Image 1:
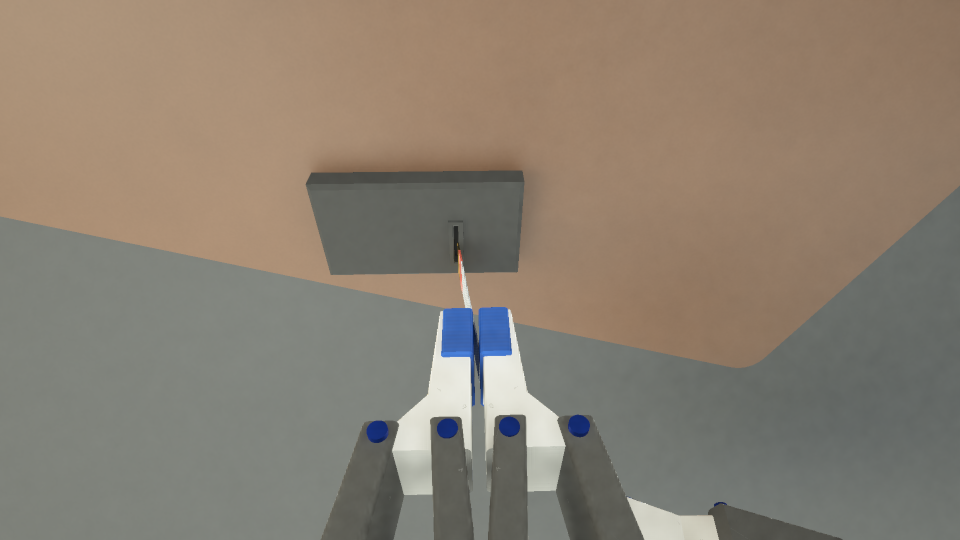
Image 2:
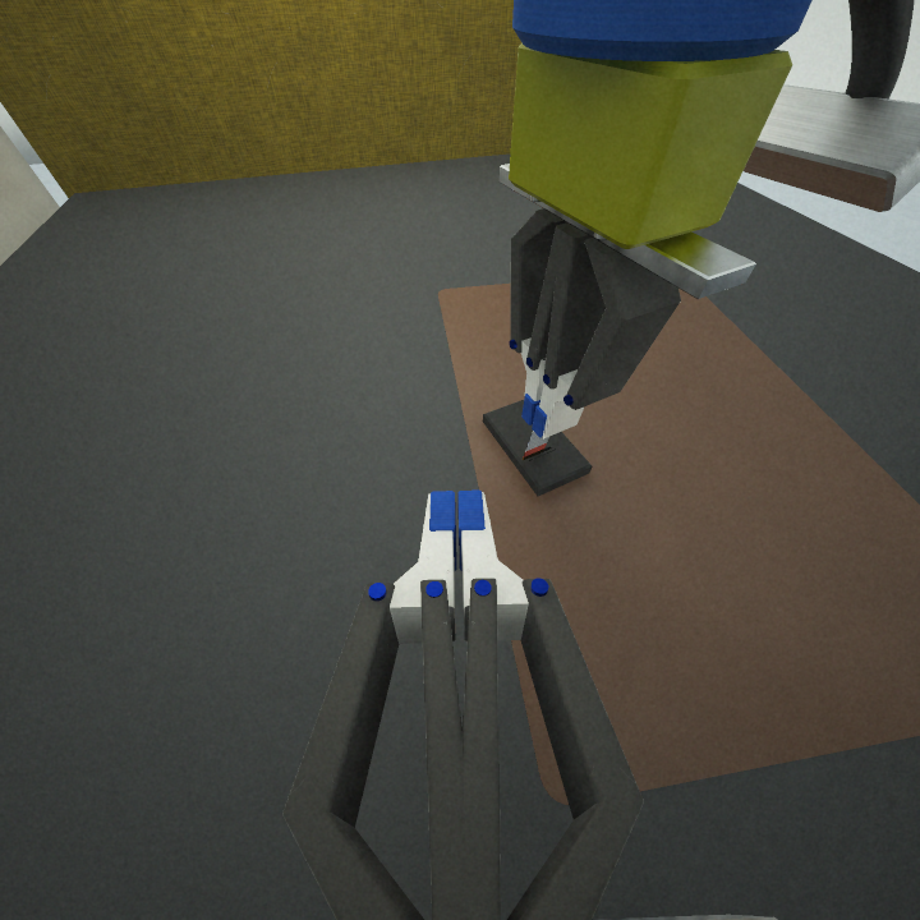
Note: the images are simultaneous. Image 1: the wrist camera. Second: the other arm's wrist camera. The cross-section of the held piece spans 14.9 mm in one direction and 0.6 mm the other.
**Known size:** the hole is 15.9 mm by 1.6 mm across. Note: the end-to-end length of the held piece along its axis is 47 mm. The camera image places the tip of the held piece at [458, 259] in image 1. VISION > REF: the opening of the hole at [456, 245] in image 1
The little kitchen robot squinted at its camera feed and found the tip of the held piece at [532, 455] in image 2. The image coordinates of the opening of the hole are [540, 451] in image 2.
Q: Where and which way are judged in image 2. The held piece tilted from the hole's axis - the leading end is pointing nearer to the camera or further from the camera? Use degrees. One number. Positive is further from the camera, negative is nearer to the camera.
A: 5

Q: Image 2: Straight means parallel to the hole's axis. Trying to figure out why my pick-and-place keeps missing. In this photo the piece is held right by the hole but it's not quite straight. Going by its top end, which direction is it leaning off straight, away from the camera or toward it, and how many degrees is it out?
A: Toward the camera, 5°

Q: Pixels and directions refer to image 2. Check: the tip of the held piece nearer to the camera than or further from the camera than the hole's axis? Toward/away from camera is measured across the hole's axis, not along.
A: nearer

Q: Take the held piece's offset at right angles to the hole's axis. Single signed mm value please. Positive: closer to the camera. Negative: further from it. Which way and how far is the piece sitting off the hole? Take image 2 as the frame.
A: 4.8

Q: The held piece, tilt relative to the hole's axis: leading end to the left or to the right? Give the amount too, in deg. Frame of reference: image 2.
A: 5 deg left

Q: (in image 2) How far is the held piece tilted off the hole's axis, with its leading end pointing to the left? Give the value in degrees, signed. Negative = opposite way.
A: 5

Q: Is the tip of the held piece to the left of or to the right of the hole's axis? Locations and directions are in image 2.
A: left
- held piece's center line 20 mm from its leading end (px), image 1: [466, 298]
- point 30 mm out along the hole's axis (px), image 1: [455, 307]
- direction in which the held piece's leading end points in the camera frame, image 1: [-0.16, -0.65, 0.75]
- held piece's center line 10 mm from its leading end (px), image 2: [536, 446]
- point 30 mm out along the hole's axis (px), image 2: [548, 417]
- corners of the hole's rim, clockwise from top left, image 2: [528, 455], [550, 446], [552, 448], [530, 457]
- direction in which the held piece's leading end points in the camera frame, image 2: [-0.05, 0.52, 0.85]
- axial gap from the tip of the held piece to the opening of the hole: 0.2 mm
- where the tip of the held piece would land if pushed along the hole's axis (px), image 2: [532, 456]
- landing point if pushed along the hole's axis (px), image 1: [458, 258]
